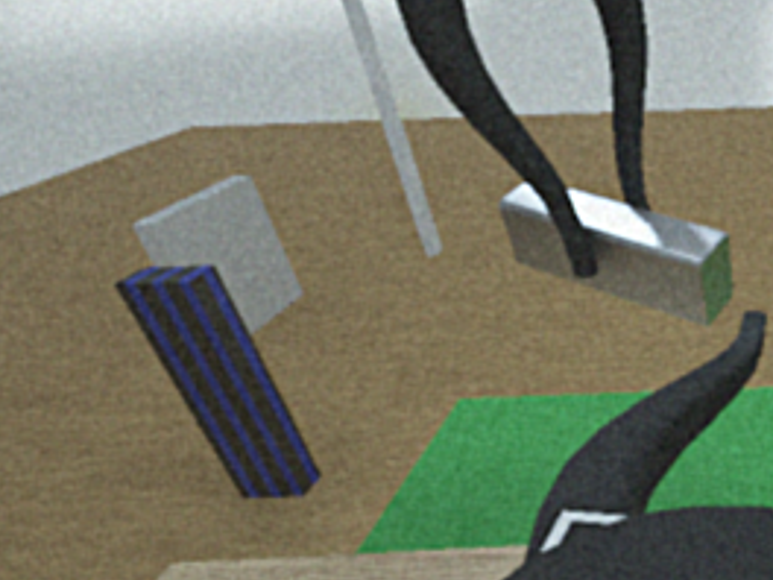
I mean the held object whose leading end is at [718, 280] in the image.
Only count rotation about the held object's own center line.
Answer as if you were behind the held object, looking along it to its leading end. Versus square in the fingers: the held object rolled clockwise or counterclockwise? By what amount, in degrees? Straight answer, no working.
Clockwise, 8.0°

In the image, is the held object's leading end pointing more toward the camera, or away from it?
Toward

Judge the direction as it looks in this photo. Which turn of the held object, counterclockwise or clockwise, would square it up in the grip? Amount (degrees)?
Clockwise, 8.0°

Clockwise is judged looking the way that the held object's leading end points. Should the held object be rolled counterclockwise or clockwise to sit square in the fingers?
Counterclockwise

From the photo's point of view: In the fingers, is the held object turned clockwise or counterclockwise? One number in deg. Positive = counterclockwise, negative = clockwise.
8.0
